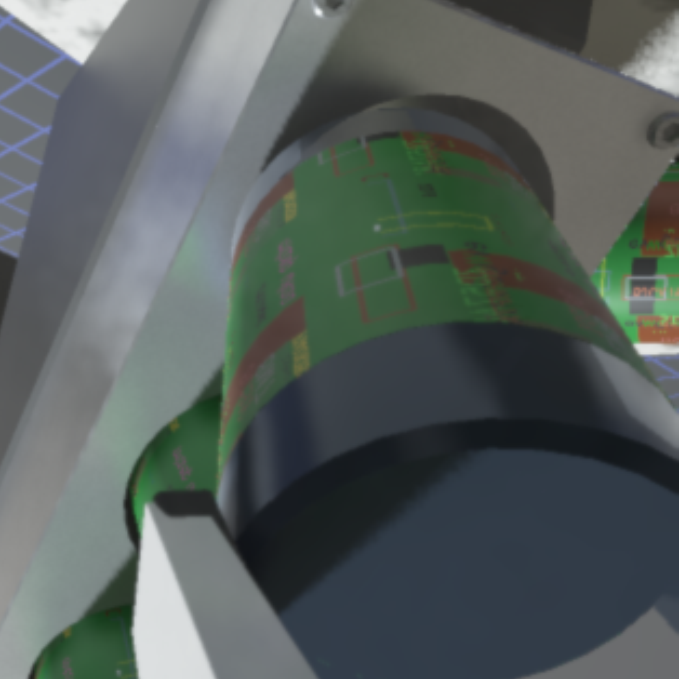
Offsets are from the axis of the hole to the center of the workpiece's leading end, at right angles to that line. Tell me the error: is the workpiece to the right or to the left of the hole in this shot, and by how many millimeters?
To the left, 7.8 millimeters

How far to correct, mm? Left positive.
-7.8 mm

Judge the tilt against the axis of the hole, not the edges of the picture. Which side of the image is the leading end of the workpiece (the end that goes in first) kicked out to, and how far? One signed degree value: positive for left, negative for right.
-13.9°

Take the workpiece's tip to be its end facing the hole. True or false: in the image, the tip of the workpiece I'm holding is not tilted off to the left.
True

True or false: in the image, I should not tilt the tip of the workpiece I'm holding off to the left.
False

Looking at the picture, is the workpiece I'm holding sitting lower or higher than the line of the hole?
higher

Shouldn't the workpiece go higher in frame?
No
